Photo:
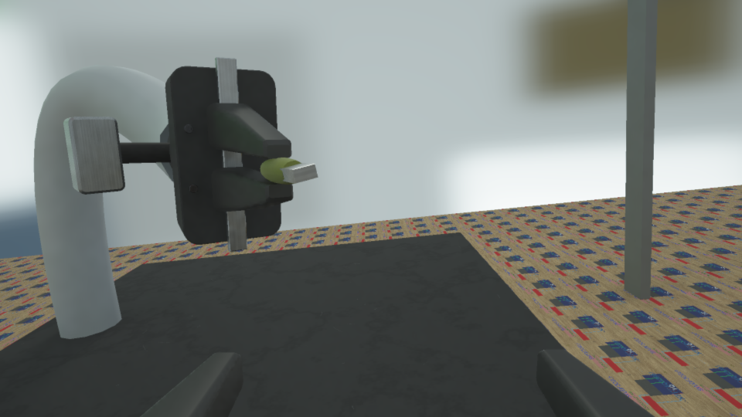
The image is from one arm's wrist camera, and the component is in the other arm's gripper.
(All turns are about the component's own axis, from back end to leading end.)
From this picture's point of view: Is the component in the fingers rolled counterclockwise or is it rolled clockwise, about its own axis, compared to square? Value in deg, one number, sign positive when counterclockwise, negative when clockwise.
+11.7
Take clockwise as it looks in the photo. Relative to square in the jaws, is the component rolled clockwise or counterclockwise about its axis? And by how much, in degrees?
Counterclockwise, 11.7 degrees
